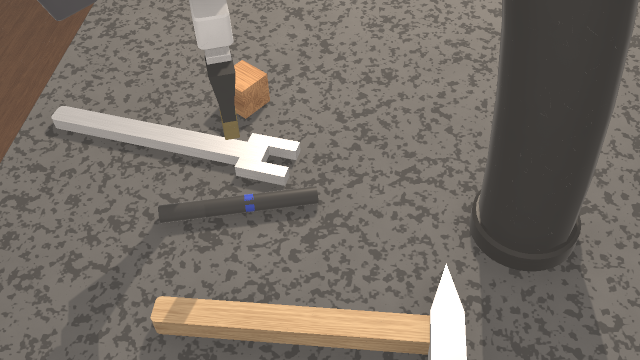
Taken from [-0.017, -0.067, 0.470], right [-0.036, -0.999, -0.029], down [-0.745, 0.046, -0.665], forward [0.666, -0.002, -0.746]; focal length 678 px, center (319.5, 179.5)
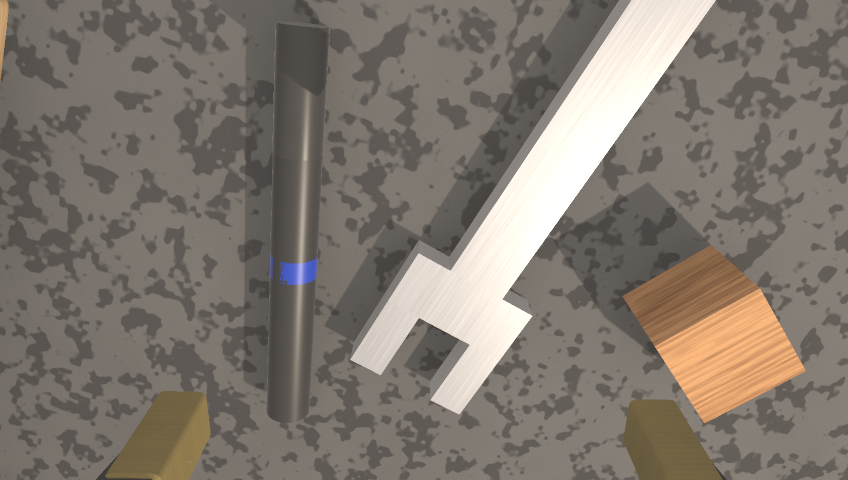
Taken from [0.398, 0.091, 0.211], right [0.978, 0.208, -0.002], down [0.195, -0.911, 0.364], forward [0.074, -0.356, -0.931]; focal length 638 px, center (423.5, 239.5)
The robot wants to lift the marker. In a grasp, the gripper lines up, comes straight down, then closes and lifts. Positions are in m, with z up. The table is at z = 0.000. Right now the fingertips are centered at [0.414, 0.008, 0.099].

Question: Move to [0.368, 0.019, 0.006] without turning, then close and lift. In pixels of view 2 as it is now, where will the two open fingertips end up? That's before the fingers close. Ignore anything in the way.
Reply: [161, 193] and [424, 197]

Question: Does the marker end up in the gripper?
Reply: Yes.

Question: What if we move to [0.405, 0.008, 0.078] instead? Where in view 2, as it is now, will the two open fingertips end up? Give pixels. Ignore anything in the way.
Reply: [197, 353] and [562, 359]

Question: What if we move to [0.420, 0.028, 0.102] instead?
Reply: [244, 350] and [692, 358]

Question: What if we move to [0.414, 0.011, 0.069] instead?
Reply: [247, 332] and [595, 338]

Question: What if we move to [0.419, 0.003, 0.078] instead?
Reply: [252, 384] and [611, 390]
